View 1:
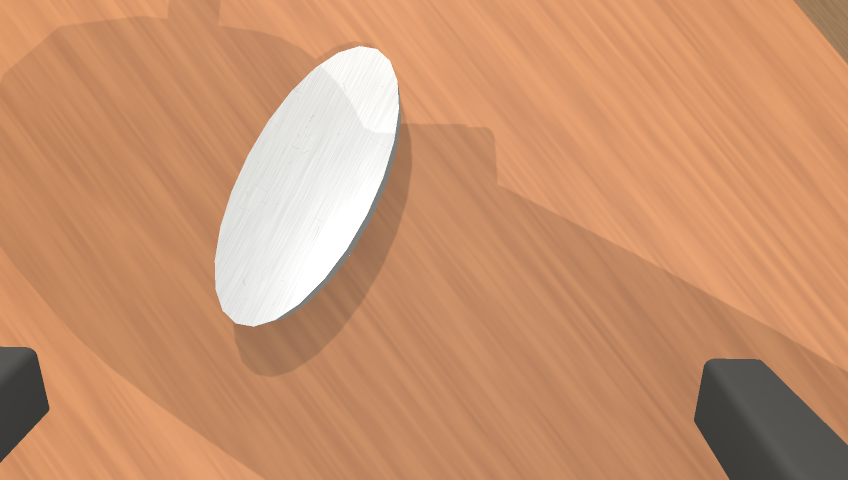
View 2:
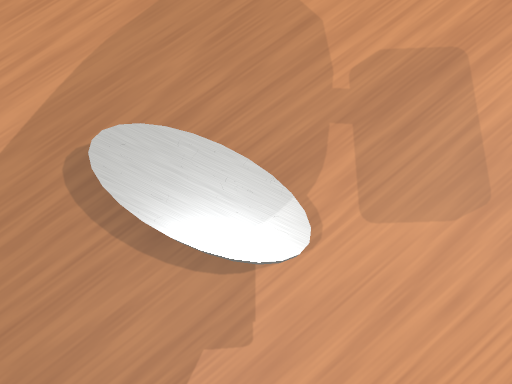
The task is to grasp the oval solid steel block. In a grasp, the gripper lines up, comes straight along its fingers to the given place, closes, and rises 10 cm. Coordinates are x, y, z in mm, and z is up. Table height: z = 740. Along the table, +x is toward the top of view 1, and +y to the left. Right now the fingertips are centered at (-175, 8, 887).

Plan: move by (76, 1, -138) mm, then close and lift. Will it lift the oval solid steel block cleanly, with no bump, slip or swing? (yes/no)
no

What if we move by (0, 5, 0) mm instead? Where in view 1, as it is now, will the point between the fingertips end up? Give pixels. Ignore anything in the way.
(339, 387)

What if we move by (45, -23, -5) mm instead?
(504, 119)

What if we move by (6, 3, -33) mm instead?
(369, 336)

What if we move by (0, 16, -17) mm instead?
(292, 373)
